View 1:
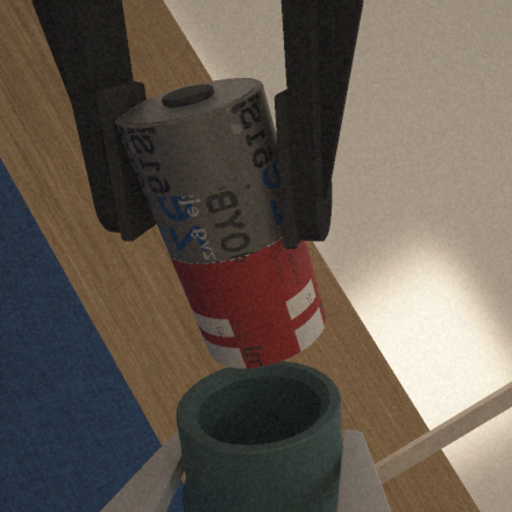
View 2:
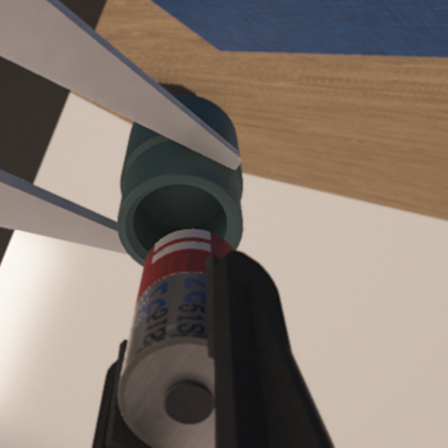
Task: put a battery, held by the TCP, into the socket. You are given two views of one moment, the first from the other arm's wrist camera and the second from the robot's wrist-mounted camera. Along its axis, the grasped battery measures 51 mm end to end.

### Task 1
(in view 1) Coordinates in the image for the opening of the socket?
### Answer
[259, 400]
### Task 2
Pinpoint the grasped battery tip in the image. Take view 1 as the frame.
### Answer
[267, 331]
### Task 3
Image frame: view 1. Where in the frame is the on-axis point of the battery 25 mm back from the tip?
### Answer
[232, 227]
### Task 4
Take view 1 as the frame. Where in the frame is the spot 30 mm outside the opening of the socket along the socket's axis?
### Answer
[247, 273]
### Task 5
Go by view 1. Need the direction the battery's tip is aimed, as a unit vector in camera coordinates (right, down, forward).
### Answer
[0.18, 0.83, 0.53]
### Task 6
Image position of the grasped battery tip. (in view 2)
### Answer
[192, 274]
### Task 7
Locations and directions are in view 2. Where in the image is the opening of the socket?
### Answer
[179, 228]
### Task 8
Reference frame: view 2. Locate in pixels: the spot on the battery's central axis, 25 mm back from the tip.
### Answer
[191, 326]
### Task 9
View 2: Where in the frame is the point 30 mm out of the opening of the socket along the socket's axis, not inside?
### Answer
[177, 302]
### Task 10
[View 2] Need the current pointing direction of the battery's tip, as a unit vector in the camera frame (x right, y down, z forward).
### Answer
[0.05, -0.30, 0.95]
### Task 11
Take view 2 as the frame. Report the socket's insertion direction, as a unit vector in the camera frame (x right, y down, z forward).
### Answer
[0.04, -0.50, 0.86]
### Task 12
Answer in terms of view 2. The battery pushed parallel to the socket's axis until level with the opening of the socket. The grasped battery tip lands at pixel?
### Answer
[192, 241]
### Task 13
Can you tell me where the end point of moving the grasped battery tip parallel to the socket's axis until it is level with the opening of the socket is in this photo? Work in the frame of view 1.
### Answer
[272, 387]
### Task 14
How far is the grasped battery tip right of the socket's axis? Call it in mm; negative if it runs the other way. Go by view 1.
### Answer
+3.0
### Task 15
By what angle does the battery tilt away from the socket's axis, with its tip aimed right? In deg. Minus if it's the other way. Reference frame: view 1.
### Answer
+12
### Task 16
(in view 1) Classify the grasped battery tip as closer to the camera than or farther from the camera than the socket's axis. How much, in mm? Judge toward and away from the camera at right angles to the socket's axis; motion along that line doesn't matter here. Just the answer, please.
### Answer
4.9 mm farther
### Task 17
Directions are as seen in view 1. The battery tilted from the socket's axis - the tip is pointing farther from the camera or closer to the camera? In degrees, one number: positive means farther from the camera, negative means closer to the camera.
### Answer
+5
